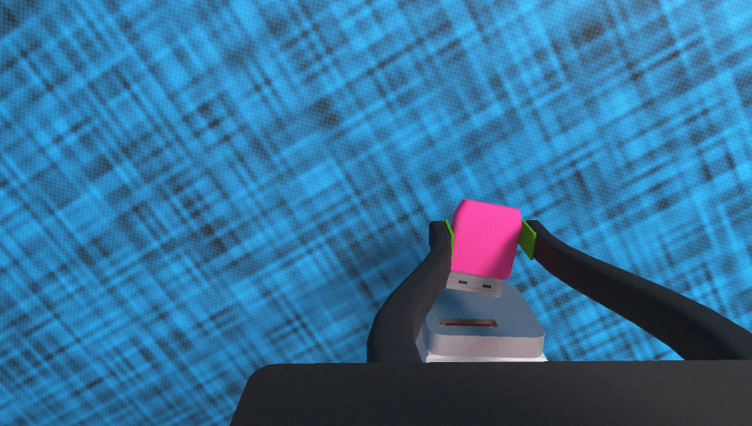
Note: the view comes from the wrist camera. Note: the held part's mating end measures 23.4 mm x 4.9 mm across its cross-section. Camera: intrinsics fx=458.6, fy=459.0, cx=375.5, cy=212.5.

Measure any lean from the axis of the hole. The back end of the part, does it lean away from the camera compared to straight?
Yes
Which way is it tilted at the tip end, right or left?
left
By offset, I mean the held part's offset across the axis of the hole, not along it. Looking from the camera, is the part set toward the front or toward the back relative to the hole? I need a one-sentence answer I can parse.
It is set toward the back.
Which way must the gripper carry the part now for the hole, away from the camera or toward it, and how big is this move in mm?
Toward the camera, 3 mm.
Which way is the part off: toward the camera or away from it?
Away from the camera, 3 mm.
